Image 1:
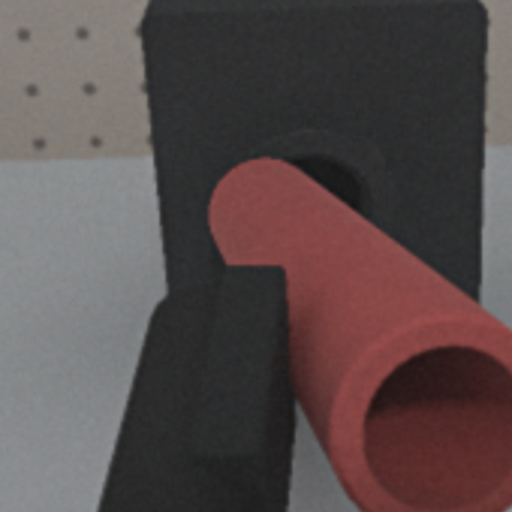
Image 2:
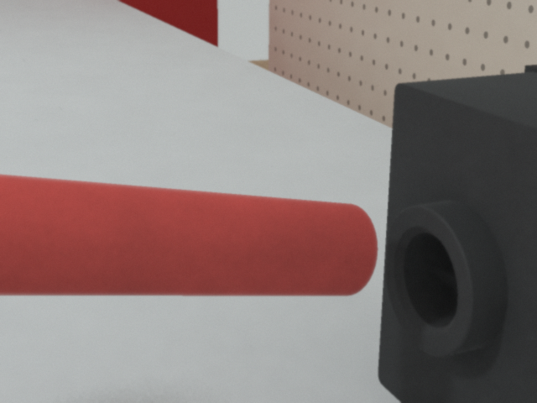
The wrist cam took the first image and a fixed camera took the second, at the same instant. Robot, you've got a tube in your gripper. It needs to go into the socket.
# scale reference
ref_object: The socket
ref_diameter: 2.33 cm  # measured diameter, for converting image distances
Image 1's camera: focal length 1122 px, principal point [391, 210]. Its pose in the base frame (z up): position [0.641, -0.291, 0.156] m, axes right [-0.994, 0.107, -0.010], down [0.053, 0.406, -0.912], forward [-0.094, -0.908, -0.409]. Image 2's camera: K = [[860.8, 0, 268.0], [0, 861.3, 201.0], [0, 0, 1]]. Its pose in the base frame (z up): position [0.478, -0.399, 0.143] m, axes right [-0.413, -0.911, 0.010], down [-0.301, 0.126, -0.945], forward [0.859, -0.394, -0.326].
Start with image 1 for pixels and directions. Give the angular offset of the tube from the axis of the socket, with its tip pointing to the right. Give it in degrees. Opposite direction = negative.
-8

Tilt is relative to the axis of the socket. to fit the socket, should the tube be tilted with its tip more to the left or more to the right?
right

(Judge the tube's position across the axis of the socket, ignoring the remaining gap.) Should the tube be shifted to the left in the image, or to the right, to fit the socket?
It should be shifted to the right.

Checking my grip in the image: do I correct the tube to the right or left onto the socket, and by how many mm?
Right, 9.6 mm

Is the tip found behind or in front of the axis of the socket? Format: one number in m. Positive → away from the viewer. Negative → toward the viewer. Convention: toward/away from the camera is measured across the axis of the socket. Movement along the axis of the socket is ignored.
-0.0073

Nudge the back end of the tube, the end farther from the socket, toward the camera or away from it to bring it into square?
Away from it

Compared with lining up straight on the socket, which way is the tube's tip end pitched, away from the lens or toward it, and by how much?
Away from the lens, 14°
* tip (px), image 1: [265, 214]
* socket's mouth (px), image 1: [311, 211]
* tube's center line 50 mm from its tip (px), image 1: [309, 266]
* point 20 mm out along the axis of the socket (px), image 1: [316, 252]
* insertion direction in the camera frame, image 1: [-0.11, -0.41, 0.91]
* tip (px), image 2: [346, 249]
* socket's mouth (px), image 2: [424, 281]
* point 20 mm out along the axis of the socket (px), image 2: [351, 295]
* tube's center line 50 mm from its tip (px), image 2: [162, 241]
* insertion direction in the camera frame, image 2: [0.91, -0.13, 0.39]
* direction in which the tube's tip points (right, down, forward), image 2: [0.81, 0.06, 0.58]
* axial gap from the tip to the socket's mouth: 0.0164 m
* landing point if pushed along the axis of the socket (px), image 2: [403, 239]
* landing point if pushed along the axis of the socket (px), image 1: [264, 182]

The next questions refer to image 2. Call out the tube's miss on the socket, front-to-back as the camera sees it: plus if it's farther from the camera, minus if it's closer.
+5.4 mm

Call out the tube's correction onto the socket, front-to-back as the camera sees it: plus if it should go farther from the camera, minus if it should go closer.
-5.4 mm
